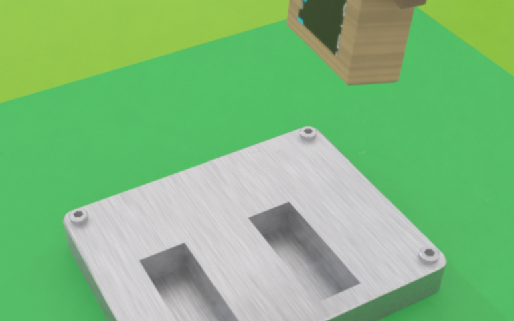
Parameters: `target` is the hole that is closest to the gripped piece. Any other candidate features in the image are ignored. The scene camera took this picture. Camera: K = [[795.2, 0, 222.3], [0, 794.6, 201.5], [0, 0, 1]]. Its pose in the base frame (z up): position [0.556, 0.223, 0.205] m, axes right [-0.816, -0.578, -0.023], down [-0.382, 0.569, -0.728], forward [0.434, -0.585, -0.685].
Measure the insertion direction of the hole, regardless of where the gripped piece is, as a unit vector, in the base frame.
[0.00, 0.00, -1.00]
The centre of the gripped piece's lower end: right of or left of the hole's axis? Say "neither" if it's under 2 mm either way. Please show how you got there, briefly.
Lower end at [338, 53], hole at [301, 249]
Gap along the axis ≈ 70.4 mm
Pushed straight in, it lands at [322, 232]
Its miss has a component of 19.2 px right
Scale that way ≈ 3.02 px/mm
Offset = 19.2 / 3.02 = 6.4 mm
So: right
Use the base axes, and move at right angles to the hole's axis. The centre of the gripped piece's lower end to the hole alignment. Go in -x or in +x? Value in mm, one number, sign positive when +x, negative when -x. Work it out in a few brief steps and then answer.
Move right ≈ -6.4 mm, along [-0.89, -0.46, 0.00]
Move away from the camera ≈ -8.3 mm, along [0.46, -0.89, 0.00]
x: -6.4 × -0.89 + -8.3 × 0.46 = 1.9 mm
So: +1.9
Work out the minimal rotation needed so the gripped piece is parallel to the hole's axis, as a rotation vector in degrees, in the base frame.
[-12, -1, 0]
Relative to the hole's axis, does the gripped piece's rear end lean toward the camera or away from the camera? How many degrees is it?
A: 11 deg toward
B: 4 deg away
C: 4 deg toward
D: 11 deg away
D
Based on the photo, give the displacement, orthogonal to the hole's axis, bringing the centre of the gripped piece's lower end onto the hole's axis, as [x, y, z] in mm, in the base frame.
[1.8, 10.3, 0.0]
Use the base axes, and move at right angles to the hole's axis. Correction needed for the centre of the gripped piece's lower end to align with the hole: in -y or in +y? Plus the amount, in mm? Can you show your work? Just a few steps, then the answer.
Move right ≈ -6.4 mm, along [-0.89, -0.46, 0.00]
Move away from the camera ≈ -8.3 mm, along [0.46, -0.89, 0.00]
y: -6.4 × -0.46 + -8.3 × -0.89 = 10.3 mm
So: 10.3 mm +y
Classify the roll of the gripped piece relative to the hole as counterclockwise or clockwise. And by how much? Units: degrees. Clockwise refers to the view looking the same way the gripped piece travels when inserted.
10 deg clockwise
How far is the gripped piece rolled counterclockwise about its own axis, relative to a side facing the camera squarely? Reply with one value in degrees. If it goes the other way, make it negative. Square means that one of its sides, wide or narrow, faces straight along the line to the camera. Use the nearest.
+28
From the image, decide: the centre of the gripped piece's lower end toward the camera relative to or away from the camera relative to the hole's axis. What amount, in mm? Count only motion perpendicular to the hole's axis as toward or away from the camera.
8.3 mm away
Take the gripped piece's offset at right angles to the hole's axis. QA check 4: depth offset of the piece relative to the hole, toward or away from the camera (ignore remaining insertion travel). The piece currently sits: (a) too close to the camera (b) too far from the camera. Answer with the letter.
b
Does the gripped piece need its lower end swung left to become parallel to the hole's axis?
no
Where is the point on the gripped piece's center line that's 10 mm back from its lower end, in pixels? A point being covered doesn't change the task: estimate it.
[344, 18]
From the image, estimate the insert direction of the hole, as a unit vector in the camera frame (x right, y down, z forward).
[0.02, 0.73, 0.69]
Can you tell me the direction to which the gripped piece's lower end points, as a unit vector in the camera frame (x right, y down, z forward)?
[-0.08, 0.83, 0.55]
